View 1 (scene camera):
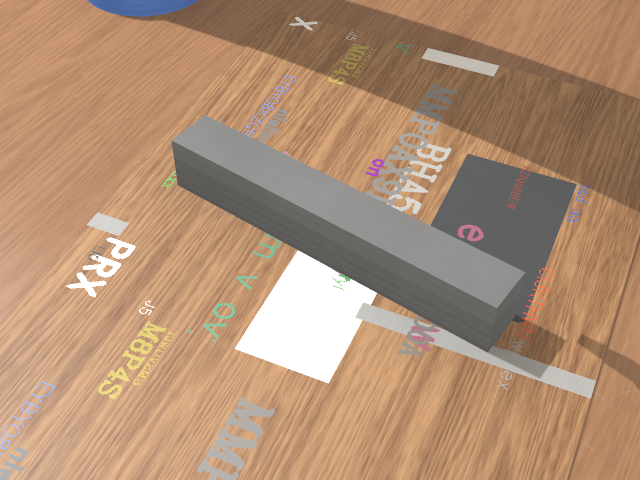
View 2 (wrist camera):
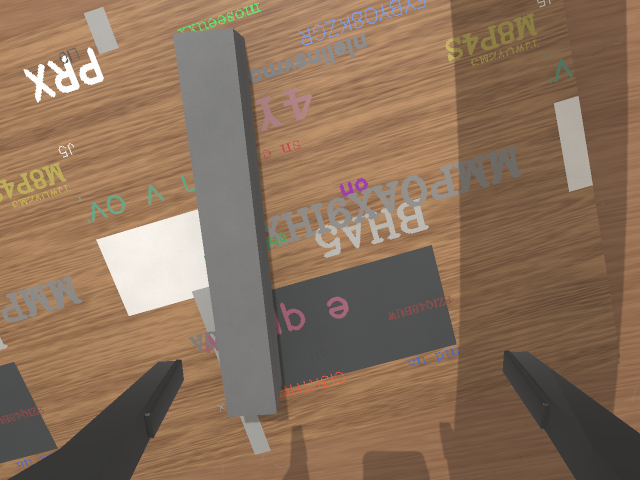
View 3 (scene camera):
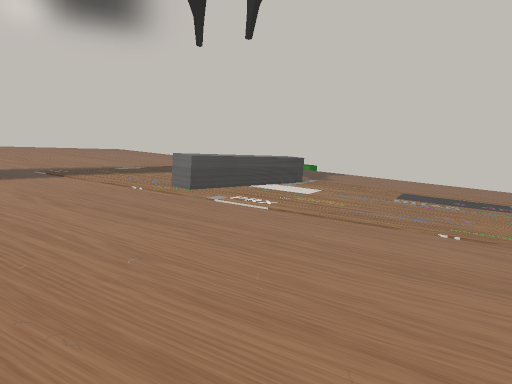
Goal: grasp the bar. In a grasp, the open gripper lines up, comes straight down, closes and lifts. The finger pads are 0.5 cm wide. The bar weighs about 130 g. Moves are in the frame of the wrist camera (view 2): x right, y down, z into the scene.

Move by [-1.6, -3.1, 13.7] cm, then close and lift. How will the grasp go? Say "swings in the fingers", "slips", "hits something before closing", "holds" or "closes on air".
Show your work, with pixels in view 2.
Open fingertips: [226, 239] and [372, 234]
Their height above the table: 1.3 cm
Way in: a finger hits the bar at [218, 253].
Answer: hits something before closing

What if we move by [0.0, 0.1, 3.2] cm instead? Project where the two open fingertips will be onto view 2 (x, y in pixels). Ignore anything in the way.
[212, 344] and [463, 337]

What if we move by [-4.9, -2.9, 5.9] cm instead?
[91, 243] and [301, 237]

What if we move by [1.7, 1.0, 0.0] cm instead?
[257, 412] and [578, 404]

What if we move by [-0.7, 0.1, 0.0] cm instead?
[154, 374] and [473, 365]
